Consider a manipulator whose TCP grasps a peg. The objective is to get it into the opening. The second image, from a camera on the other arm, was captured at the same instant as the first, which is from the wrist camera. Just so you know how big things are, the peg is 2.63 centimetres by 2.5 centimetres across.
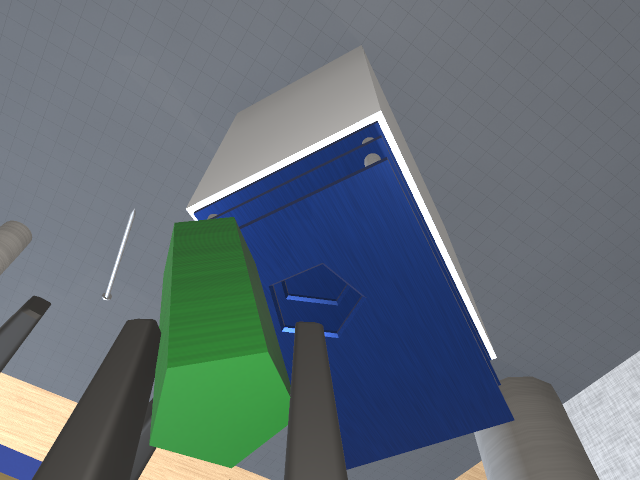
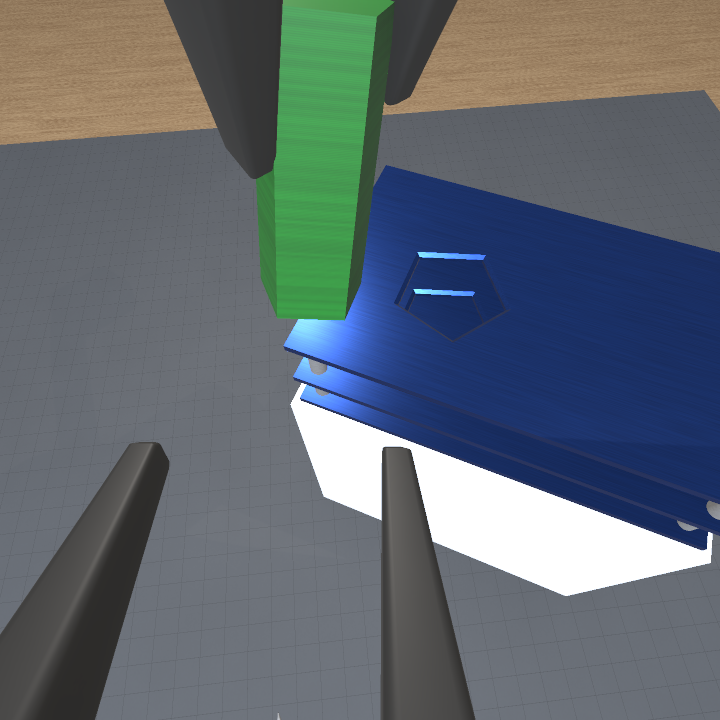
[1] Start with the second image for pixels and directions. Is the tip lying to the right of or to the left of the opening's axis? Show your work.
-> Tip at (311,291), opening at (452,290)
Gap along the axis ≈ 4.7 mm
Pushed straight in, it lands at (313,301)
Its miss has a component of 138.5 px to the left
Scale that way ≈ 3.75 px/mm
Offset = 138.5 / 3.75 = 36.9 mm
So: Left
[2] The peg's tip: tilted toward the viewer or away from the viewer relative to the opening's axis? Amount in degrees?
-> Toward, 16°
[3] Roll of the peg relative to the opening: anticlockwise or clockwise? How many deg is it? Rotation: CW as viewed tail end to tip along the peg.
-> Clockwise, 28°
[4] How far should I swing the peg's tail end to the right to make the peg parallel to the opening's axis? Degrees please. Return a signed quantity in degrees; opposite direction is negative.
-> -7
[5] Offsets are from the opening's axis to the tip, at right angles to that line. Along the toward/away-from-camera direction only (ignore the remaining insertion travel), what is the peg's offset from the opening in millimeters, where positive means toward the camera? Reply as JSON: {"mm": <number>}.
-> {"mm": 4.4}
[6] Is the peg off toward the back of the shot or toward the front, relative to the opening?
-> Toward the front
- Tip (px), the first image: (208,255)
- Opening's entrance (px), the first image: (315,304)
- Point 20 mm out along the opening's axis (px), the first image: (313,349)
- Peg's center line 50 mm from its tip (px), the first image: (220,366)
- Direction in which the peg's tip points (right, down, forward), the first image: [-0.25, -0.40, 0.88]
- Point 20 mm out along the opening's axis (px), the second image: (463,238)
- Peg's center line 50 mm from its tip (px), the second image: (320,76)
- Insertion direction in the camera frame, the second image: [0.01, 0.49, 0.87]
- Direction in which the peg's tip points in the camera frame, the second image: [-0.11, 0.70, 0.71]
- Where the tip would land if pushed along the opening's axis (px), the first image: (212,246)
